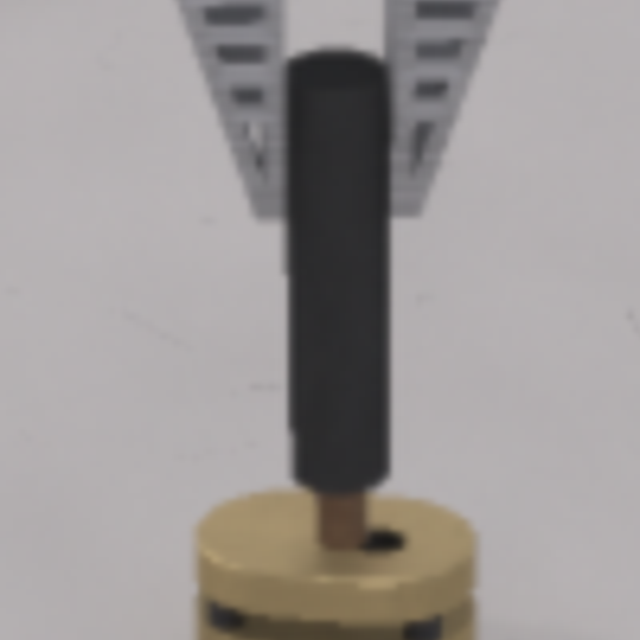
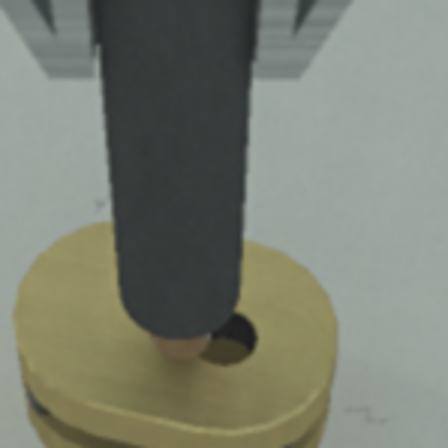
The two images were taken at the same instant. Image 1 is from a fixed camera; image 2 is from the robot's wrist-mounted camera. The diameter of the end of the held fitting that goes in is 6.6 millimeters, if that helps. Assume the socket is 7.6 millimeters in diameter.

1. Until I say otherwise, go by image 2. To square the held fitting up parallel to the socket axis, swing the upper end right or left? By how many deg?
1 degree right
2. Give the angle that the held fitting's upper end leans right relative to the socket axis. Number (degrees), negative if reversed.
-1
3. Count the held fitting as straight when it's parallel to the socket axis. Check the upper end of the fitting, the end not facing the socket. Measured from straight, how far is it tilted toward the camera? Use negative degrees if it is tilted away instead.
4°
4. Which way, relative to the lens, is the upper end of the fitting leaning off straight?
Toward the lens
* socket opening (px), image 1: (378, 541)
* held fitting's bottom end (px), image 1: (341, 539)
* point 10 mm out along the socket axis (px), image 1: (378, 470)
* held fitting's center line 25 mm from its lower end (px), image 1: (339, 367)
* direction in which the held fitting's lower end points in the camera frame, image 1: [0.00, 0.85, 0.52]
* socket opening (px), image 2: (223, 336)
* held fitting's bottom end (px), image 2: (180, 334)
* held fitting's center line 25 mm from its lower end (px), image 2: (178, 203)
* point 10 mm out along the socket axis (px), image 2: (226, 283)
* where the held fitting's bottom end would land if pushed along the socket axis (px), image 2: (180, 336)
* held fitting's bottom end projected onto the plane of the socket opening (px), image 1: (341, 542)
